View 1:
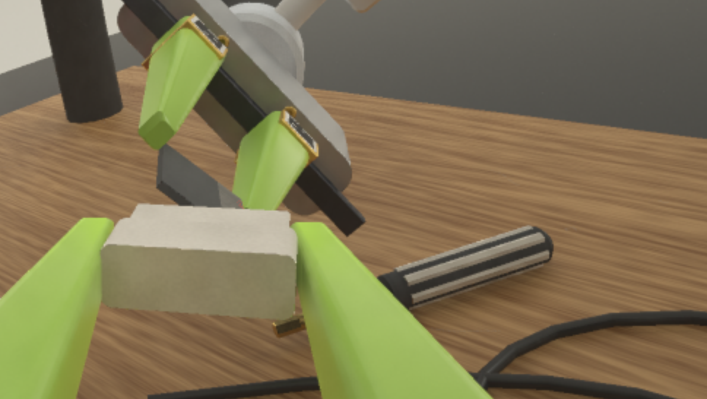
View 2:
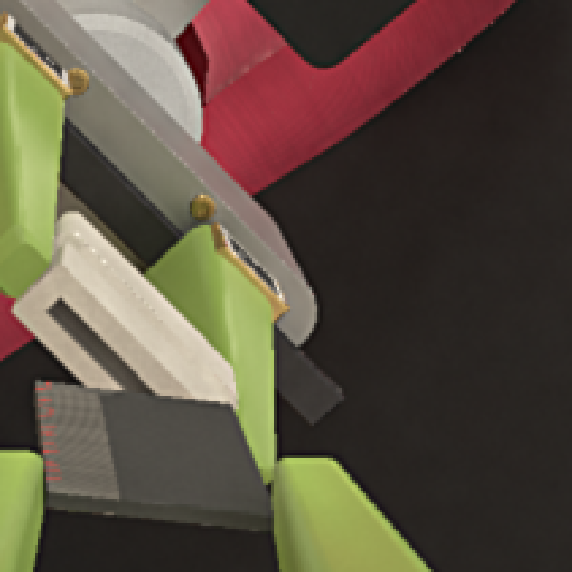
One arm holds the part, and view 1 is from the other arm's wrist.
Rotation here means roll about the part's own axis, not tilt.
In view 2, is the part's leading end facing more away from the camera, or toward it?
away
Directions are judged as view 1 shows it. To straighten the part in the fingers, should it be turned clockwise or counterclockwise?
clockwise
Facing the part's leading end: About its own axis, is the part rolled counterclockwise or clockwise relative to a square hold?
counterclockwise
